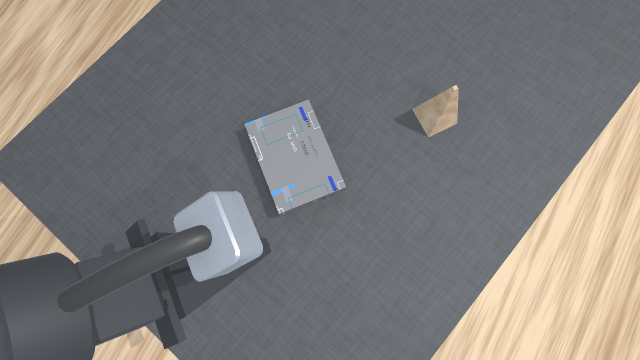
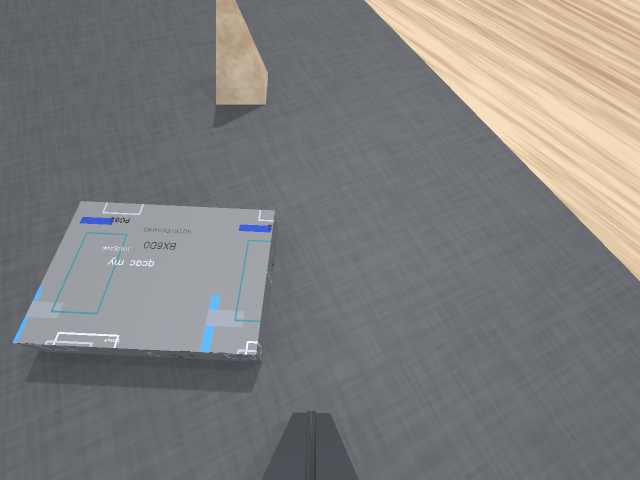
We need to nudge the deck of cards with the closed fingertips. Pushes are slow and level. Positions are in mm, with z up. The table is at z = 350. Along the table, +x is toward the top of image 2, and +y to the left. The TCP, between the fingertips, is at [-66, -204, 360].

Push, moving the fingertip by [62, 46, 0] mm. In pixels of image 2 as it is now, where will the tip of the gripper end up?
[213, 272]

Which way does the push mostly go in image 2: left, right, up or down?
up

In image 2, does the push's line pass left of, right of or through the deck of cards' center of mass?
Right of it

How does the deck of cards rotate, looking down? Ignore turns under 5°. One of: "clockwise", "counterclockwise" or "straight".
counterclockwise
